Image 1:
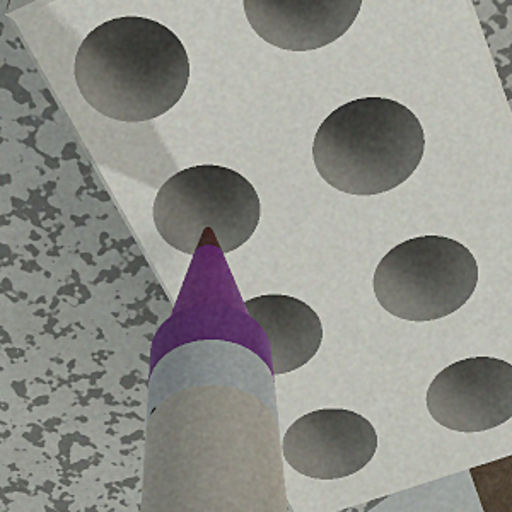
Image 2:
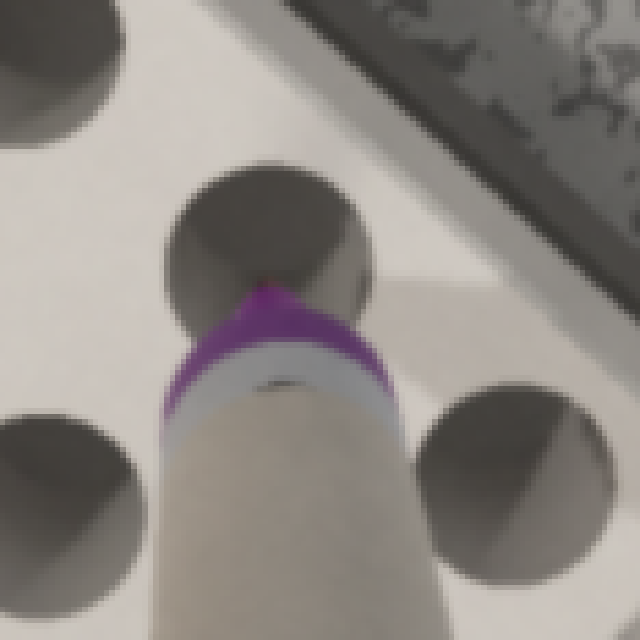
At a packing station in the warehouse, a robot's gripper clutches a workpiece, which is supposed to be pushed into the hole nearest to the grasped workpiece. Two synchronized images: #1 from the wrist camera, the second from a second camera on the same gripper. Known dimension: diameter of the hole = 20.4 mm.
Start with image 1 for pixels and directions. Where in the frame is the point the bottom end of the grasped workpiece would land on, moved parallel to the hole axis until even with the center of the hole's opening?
[206, 212]
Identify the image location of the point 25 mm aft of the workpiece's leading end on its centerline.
[209, 312]
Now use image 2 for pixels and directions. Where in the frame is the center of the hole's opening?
[268, 268]
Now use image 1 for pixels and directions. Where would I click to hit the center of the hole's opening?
[206, 211]
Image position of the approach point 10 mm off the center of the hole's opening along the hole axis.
[208, 241]
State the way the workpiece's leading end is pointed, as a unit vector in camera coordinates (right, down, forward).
[0.05, -0.44, 0.89]
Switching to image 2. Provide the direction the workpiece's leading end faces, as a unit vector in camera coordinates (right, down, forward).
[-0.11, -0.07, 0.99]
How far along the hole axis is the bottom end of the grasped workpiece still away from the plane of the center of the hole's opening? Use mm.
6.6 mm
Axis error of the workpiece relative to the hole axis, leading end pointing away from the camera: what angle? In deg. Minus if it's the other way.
0
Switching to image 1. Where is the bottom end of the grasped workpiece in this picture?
[208, 231]
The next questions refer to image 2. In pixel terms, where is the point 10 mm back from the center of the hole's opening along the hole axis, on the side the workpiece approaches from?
[267, 299]
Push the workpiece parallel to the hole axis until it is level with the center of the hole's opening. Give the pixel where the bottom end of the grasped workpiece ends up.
[268, 267]
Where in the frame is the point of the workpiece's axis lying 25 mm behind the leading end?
[276, 377]
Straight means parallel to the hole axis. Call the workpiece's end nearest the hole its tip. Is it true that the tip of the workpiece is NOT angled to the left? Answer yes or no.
no
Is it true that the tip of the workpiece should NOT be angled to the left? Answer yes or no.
yes
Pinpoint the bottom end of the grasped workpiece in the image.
[267, 287]
